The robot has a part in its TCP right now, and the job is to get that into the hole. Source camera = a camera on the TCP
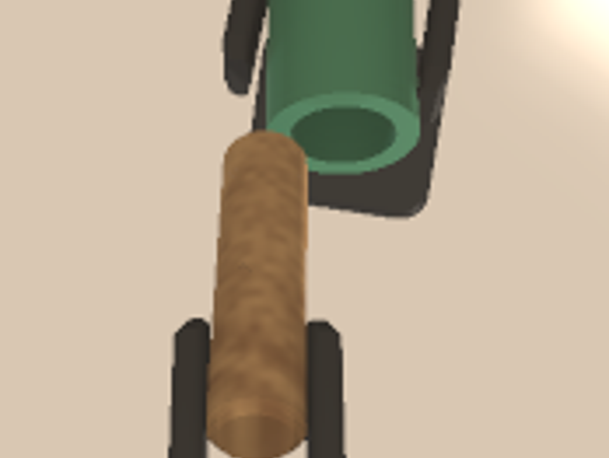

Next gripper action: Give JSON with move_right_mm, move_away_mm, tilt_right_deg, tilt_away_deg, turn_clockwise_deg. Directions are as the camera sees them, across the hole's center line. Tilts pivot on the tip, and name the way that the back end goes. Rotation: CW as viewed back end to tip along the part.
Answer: {"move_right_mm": 8.3, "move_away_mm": 1.0, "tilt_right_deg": 0, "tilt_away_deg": 20, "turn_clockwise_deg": 0}
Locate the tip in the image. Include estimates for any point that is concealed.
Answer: (265, 158)
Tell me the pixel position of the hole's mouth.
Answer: (342, 135)
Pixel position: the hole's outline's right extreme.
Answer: (396, 135)
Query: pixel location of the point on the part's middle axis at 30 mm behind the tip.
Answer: (257, 372)
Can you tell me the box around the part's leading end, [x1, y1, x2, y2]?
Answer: [233, 132, 297, 183]
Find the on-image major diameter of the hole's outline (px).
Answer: 107 px
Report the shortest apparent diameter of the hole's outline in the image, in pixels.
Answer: 56 px
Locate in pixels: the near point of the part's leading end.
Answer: (264, 132)
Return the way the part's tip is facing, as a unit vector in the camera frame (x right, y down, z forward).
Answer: [0.01, -0.77, 0.63]
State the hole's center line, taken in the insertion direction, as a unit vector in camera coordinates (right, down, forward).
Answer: [0.00, -0.95, 0.32]
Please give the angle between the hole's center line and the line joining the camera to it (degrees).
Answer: 59°
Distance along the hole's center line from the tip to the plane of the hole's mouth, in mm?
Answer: 3.3 mm
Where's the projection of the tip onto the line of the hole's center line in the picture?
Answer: (343, 162)
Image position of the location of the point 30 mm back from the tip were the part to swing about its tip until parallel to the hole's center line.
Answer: (264, 427)
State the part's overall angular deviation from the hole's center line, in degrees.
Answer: 20°
